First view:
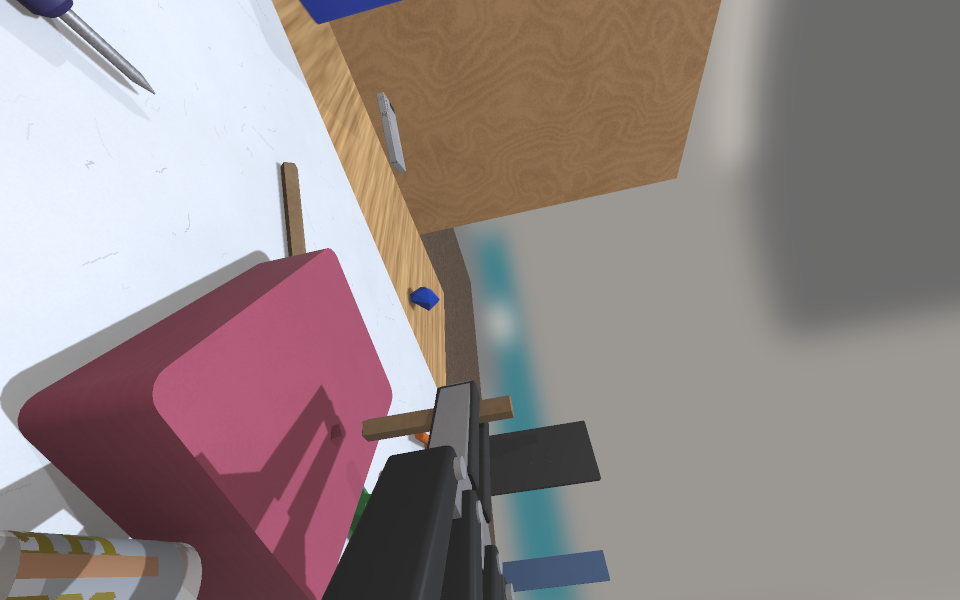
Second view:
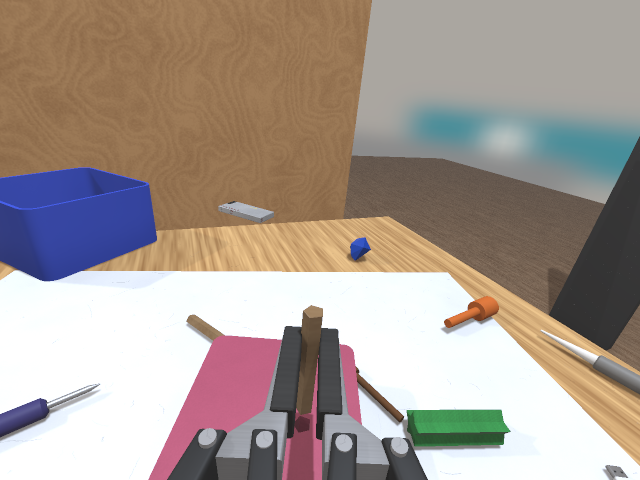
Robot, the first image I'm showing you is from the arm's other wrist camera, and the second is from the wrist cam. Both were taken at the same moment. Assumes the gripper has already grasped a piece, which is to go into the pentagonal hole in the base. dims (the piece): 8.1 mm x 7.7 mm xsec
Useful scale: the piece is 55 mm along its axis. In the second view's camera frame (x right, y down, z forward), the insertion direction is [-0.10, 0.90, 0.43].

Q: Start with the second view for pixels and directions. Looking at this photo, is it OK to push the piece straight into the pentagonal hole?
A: Yes. It's lined up and straight, so push it straight in.
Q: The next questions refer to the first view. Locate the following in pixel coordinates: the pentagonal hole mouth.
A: [336, 434]
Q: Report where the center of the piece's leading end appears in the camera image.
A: [366, 429]
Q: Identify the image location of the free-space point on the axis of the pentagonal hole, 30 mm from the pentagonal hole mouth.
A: [413, 422]
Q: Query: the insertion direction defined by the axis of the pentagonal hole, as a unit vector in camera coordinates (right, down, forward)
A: [-0.98, 0.19, 0.09]
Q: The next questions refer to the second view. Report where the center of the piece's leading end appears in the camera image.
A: [304, 407]
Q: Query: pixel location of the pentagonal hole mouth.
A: [302, 424]
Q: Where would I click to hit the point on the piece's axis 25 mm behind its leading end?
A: [308, 367]
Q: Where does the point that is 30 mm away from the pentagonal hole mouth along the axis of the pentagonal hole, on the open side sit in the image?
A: [306, 379]
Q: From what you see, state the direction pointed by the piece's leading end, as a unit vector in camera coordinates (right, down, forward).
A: [-0.10, 0.90, 0.43]
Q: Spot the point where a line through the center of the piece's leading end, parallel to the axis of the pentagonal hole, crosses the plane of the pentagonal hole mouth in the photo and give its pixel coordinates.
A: [302, 424]
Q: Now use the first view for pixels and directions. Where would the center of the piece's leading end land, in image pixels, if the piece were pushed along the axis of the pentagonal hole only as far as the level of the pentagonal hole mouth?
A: [336, 434]
